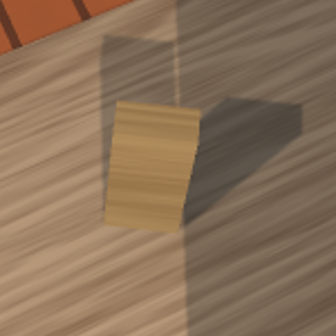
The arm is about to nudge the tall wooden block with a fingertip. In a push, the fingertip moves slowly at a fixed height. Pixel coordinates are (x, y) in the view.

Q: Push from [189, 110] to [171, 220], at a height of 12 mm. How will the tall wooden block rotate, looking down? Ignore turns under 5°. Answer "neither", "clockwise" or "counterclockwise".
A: clockwise
